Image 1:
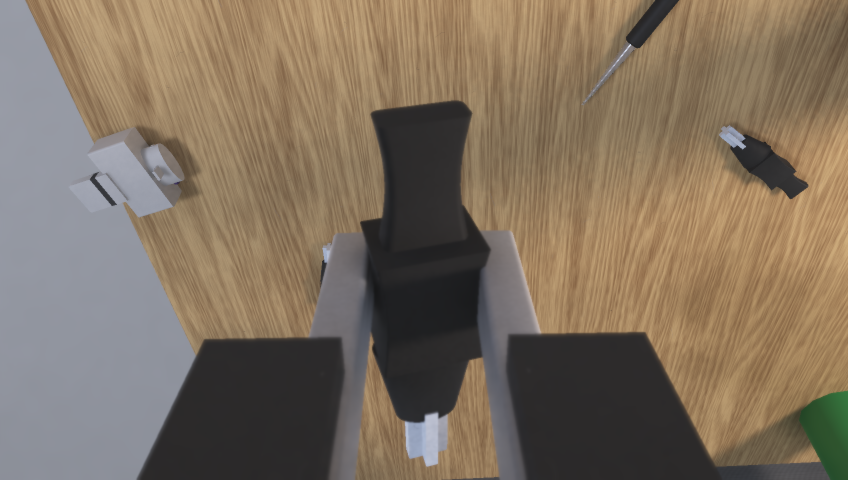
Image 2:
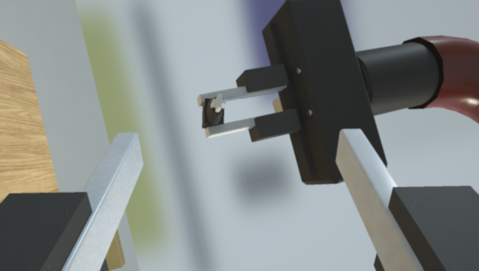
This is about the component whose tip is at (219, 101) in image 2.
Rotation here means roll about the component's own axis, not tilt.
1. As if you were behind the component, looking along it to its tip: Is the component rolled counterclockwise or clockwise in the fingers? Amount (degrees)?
Counterclockwise, 15°
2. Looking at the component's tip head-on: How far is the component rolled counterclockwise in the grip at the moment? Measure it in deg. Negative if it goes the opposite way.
-15
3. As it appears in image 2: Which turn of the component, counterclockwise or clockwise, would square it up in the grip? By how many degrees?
Counterclockwise, 15°
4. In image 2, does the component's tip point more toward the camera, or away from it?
Toward
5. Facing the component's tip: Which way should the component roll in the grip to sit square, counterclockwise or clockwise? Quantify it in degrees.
Counterclockwise, 15°
